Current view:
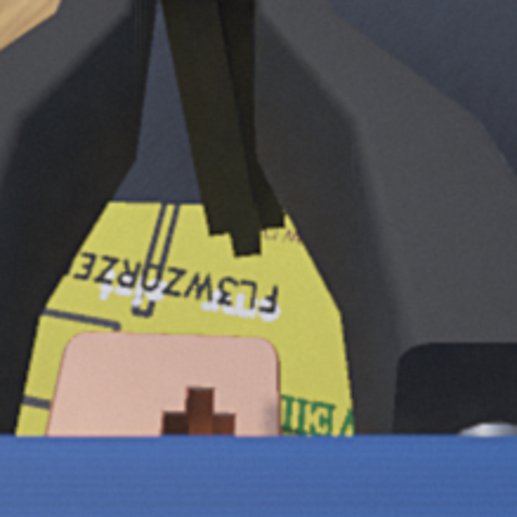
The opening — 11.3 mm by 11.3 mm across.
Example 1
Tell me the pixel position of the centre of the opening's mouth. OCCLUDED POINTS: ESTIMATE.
x=198, y=429
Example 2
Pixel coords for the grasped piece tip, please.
x=247, y=219
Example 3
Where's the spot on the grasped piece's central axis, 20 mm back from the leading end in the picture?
x=226, y=107
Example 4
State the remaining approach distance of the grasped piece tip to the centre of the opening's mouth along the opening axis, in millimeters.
40.8 mm
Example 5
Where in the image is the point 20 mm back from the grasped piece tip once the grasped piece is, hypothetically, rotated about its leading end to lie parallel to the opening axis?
x=248, y=105
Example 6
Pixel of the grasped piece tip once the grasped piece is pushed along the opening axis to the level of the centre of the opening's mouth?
x=245, y=421
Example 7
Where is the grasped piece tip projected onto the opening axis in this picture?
x=195, y=226
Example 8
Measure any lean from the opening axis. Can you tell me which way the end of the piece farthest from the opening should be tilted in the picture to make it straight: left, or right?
Right
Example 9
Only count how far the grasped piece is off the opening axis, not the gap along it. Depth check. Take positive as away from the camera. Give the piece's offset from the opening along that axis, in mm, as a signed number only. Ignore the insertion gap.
+1.0
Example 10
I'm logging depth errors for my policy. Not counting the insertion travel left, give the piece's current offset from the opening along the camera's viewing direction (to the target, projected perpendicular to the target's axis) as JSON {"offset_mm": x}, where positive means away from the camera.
{"offset_mm": 1.0}
